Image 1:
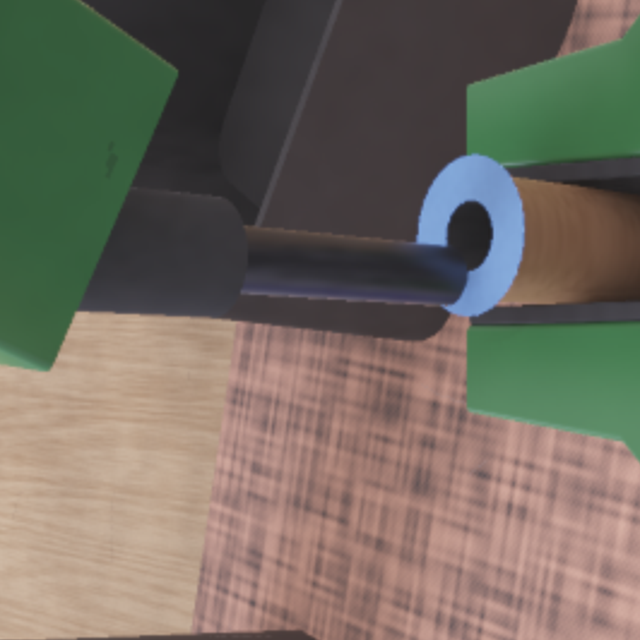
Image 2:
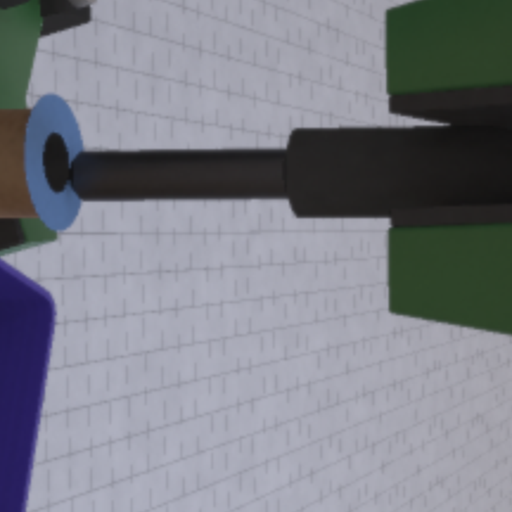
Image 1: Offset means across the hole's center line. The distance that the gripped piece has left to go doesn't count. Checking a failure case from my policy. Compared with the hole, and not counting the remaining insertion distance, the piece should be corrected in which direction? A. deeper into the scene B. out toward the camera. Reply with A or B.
B
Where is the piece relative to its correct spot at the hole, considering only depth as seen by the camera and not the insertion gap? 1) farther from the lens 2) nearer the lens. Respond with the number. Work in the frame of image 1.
1
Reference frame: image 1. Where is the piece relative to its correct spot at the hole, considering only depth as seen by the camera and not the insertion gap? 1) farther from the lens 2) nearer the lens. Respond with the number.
1
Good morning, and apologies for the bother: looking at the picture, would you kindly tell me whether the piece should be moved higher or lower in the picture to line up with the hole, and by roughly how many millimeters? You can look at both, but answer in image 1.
Higher, by 3 mm
